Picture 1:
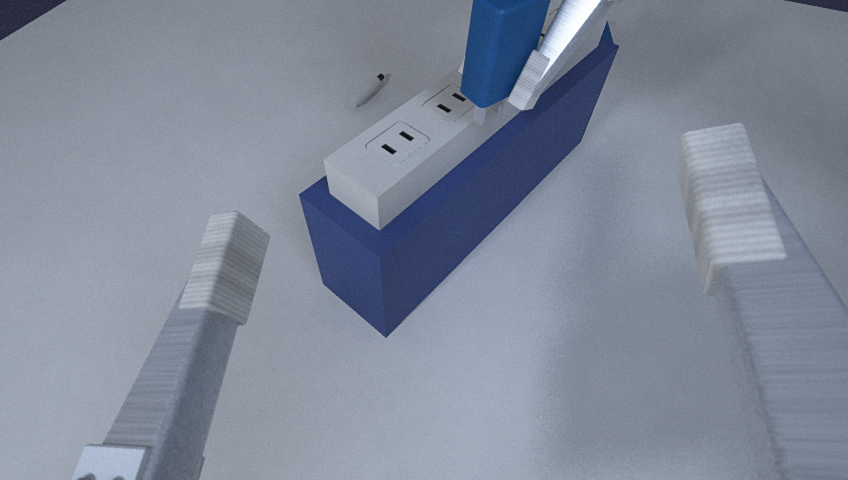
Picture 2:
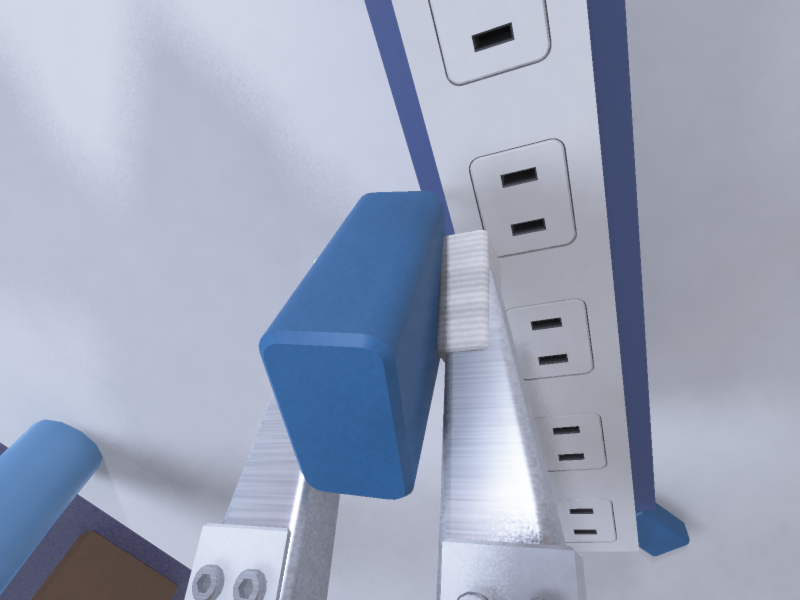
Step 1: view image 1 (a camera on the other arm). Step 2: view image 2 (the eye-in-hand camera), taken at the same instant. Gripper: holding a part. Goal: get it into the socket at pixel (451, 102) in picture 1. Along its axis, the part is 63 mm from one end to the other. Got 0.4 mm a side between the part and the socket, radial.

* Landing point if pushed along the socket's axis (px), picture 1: [485, 125]
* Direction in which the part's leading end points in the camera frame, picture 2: [0.20, -0.55, 0.81]
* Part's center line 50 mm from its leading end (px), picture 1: [507, 23]
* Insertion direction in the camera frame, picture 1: [-0.04, 0.60, 0.80]

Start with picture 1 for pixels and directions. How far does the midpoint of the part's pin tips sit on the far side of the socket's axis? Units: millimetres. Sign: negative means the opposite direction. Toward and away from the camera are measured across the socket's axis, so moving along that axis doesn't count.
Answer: -15.0
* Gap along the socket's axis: 5.4 mm
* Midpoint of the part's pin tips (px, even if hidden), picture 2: [420, 225]

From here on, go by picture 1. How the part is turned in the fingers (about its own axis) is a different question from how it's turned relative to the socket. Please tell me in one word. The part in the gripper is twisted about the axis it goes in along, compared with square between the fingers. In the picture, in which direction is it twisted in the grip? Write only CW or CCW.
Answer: CW

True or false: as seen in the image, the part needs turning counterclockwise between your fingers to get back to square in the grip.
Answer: True

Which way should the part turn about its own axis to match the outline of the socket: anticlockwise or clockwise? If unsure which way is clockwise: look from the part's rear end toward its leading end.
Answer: Anticlockwise

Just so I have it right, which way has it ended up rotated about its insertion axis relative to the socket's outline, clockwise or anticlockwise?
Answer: Clockwise
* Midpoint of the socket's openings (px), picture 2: [523, 203]
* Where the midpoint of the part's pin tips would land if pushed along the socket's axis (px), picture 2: [423, 216]

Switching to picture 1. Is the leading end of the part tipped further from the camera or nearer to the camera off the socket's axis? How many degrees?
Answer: Further, 1 deg

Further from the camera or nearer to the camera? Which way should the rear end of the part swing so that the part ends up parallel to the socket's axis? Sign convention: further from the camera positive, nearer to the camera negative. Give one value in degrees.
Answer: 1
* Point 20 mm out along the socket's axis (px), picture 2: [527, 241]

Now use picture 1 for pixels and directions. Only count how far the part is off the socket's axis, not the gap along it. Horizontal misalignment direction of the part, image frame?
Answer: right
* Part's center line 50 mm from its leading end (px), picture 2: [365, 363]
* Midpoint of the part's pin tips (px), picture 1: [487, 117]
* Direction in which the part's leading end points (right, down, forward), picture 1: [-0.06, 0.58, 0.81]
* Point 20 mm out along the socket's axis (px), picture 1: [455, 69]

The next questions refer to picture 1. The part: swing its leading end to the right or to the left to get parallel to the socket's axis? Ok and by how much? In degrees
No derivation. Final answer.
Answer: Right, 1 deg
